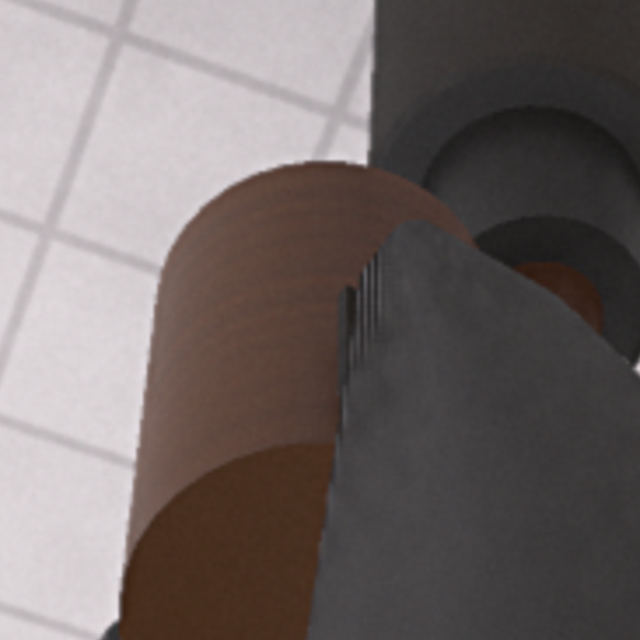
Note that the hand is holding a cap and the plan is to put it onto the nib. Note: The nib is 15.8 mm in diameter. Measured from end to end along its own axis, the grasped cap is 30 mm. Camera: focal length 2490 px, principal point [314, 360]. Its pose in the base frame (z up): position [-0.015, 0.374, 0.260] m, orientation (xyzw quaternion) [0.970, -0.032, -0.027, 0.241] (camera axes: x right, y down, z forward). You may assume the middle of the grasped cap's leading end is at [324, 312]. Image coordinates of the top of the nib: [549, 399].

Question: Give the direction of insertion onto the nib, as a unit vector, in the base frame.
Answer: [0.00, 0.00, -1.00]
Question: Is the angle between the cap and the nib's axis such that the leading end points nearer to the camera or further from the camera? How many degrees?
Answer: nearer, 0.8°
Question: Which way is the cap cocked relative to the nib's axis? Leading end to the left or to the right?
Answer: left
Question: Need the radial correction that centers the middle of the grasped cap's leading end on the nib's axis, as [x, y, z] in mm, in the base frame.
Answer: [12.5, -10.0, 0.0]
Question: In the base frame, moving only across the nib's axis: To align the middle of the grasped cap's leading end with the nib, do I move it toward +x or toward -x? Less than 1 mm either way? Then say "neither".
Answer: +x
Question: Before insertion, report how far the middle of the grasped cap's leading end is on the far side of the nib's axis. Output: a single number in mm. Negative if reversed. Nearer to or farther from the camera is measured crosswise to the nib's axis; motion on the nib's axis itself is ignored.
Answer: -9.6
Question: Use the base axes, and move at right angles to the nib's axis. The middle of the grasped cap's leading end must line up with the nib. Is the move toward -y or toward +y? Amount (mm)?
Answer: -y, 10.0 mm
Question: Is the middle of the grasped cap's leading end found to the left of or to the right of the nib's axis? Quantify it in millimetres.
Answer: left, 12.8 mm
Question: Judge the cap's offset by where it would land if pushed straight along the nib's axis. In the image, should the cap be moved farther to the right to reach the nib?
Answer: Yes
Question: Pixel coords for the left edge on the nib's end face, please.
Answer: [509, 399]
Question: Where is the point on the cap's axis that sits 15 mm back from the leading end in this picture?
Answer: [325, 451]
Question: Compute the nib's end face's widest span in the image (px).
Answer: 80 px
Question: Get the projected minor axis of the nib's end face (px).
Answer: 69 px
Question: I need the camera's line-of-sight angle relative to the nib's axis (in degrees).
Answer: 29.0°
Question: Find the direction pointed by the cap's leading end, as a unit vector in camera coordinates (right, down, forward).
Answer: [0.00, -0.48, 0.88]
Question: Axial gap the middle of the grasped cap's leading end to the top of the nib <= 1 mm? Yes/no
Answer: no
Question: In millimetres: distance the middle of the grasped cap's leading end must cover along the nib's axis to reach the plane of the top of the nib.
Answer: 7.0 mm
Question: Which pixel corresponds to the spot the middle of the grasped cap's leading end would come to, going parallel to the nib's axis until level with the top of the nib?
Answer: [328, 258]
